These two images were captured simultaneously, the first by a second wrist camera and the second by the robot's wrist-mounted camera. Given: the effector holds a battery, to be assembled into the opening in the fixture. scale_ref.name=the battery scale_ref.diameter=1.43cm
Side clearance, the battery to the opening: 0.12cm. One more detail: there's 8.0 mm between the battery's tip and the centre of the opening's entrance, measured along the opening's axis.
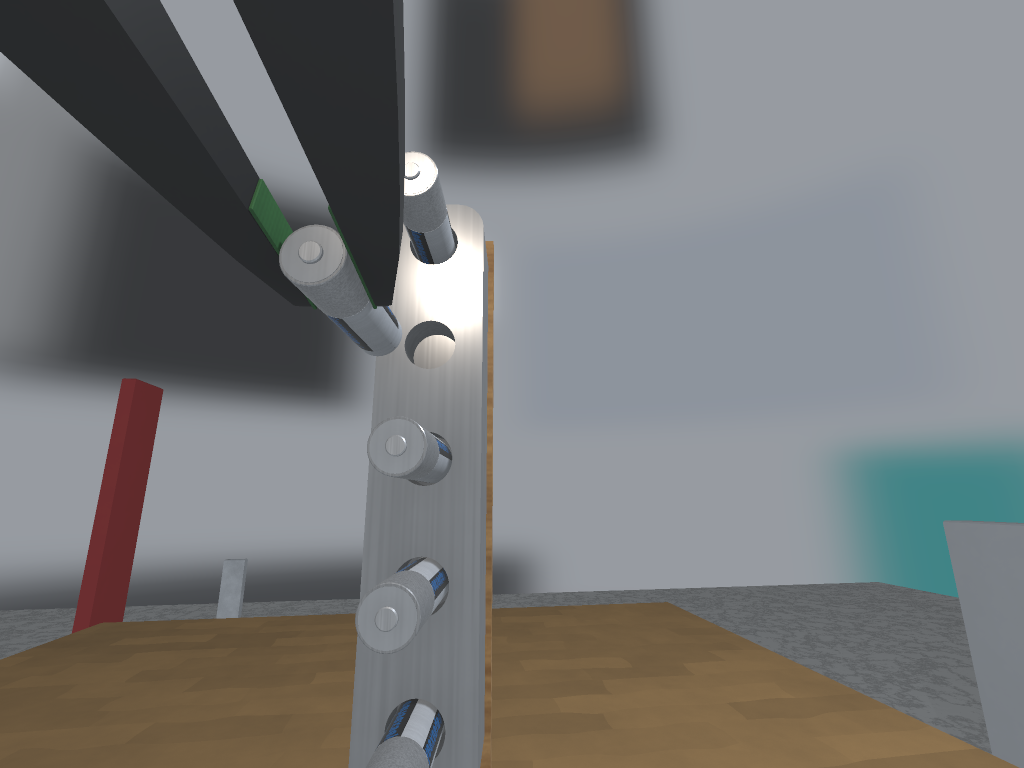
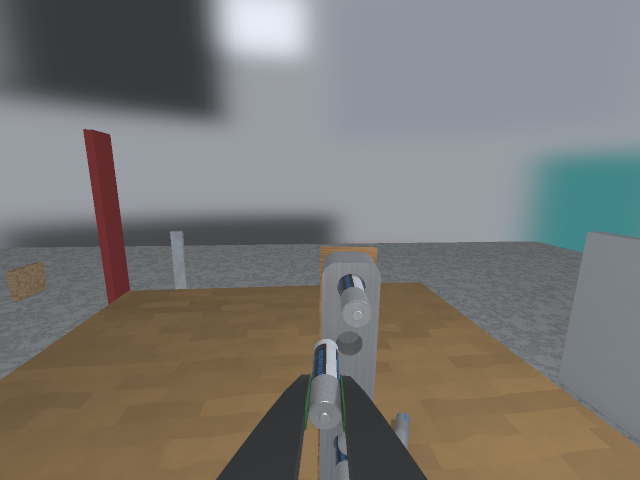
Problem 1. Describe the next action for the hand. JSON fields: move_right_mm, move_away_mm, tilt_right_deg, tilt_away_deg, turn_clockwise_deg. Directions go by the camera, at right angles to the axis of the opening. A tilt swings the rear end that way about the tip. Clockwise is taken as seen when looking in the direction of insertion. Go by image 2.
{"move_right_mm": 14.2, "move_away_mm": 1.7, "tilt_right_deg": 0, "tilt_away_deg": 0, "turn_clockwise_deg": 0}
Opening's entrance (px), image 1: [429, 344]
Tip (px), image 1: [379, 334]
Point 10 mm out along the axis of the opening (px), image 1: [424, 334]
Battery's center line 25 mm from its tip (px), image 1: [352, 302]
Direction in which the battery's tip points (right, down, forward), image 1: [0.01, 0.24, 0.97]
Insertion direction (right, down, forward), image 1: [0.01, 0.24, 0.97]
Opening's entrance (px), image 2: [349, 343]
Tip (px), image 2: [326, 349]
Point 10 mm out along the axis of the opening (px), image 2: [350, 352]
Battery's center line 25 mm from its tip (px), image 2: [325, 377]
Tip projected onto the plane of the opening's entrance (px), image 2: [326, 342]
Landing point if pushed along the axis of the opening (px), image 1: [386, 342]
